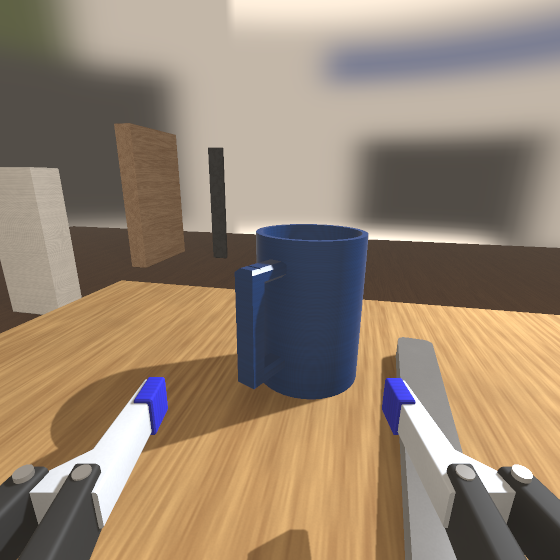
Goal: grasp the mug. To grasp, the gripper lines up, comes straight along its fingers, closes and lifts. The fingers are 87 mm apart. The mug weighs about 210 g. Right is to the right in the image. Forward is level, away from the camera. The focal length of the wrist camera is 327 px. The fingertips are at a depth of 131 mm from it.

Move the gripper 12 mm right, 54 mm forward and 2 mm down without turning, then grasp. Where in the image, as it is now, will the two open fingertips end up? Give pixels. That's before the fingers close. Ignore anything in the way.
[219, 336] and [374, 337]

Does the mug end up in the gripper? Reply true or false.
true
